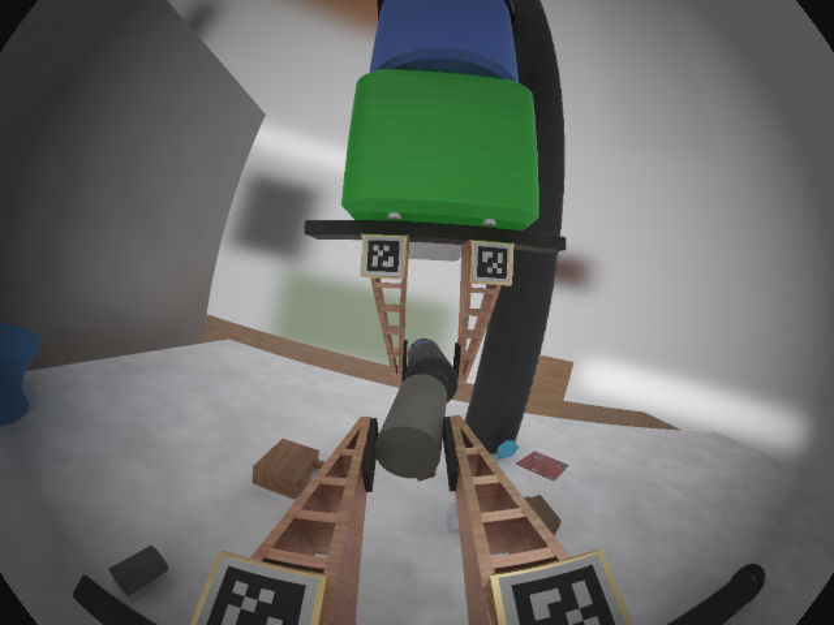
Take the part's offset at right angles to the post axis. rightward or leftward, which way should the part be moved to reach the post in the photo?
rightward
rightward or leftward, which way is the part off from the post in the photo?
leftward
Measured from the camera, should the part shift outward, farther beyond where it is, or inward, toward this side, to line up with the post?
Outward
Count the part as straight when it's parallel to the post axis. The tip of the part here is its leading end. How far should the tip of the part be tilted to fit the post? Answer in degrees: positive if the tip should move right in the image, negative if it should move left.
-11°
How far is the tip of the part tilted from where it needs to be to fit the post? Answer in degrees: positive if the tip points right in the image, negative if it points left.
+11°
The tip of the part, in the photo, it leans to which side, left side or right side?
right
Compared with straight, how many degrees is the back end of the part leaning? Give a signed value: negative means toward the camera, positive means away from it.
+10°
